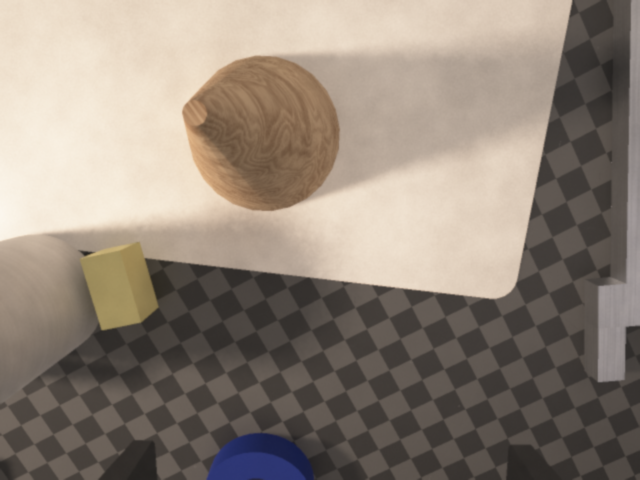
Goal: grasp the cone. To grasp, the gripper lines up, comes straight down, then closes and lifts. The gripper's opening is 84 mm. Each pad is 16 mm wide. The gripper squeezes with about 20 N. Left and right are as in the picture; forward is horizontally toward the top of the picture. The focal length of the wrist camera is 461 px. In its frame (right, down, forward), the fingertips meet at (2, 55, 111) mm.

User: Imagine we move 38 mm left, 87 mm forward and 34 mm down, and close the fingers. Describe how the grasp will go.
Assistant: It's held firmly, and lifts cleanly.

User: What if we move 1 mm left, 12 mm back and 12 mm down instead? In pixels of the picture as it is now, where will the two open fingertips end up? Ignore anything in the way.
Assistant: (171, 475) and (481, 479)

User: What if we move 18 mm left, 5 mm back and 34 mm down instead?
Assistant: (140, 409) and (406, 412)

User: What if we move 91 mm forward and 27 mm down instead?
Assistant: (173, 92) and (492, 90)

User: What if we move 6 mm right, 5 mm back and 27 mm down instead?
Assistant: (210, 423) and (491, 425)

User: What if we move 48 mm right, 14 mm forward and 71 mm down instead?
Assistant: (345, 314) and (565, 315)

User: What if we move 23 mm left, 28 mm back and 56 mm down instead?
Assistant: (156, 433) and (381, 436)
